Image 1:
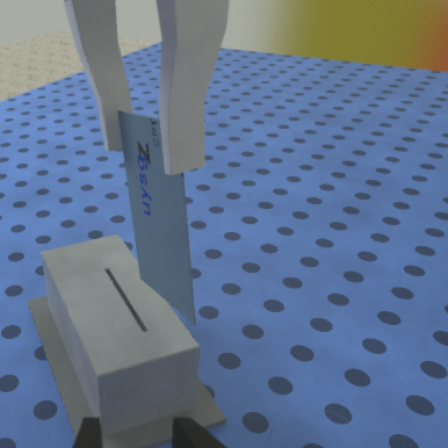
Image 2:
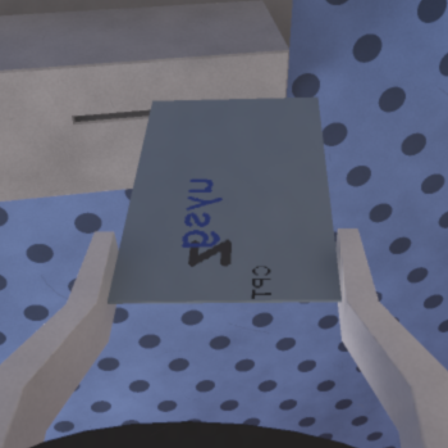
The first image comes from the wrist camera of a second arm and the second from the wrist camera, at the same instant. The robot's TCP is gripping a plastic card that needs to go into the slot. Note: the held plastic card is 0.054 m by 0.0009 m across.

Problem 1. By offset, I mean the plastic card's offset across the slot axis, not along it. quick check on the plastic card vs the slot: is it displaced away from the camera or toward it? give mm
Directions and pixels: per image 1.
toward the camera, 18.9 mm
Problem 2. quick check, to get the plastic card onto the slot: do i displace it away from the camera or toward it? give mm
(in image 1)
away from the camera, 18.9 mm
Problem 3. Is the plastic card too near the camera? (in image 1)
Yes
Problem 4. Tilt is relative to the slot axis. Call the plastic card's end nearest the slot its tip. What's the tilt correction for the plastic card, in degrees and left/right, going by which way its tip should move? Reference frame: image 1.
7° left
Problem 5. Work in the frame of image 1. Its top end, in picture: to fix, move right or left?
right
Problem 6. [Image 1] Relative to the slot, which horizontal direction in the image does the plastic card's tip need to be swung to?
Left
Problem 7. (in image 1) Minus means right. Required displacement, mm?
20.3 mm
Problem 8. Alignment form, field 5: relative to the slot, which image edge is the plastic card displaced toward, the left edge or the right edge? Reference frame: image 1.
Right edge
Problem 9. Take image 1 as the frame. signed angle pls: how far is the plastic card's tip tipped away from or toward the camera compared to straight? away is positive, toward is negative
-10°
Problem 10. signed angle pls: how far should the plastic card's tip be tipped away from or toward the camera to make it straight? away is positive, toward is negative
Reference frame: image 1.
+10°
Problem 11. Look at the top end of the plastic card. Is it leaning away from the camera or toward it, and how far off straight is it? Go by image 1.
Away from the camera, 10 degrees
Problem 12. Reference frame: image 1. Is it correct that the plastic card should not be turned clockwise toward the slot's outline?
No
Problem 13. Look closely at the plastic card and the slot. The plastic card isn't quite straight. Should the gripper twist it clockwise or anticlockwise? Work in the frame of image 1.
clockwise
